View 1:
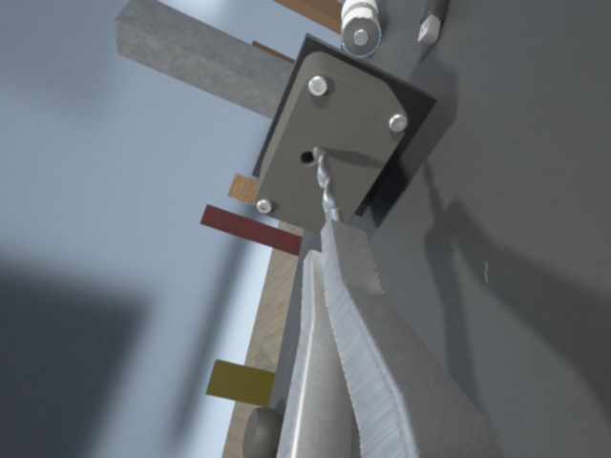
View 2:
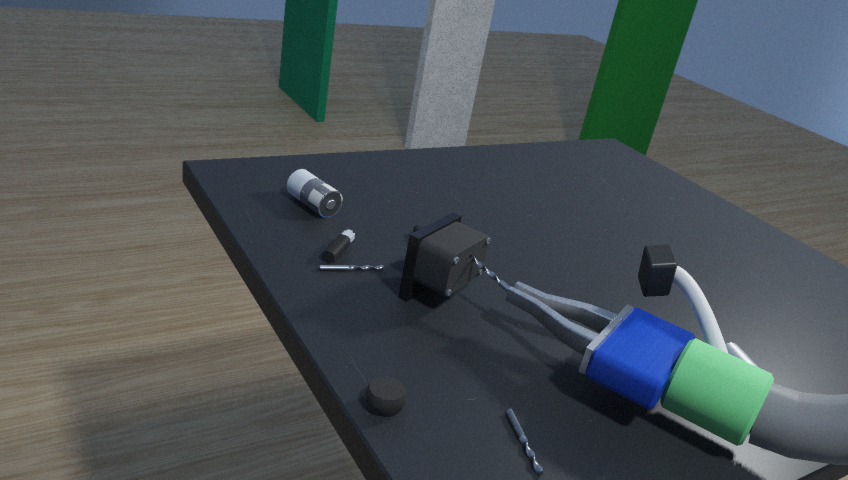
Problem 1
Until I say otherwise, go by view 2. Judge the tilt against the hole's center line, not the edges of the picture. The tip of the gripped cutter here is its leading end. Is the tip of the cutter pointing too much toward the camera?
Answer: No
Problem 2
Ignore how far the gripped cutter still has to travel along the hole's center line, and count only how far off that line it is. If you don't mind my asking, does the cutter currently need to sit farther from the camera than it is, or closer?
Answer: closer
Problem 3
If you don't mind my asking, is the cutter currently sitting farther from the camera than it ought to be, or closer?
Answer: farther
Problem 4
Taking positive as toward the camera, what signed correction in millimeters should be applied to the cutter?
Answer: +6.0 mm
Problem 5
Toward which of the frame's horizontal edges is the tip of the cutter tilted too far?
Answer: Toward the top edge
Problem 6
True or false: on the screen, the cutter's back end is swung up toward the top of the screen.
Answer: False
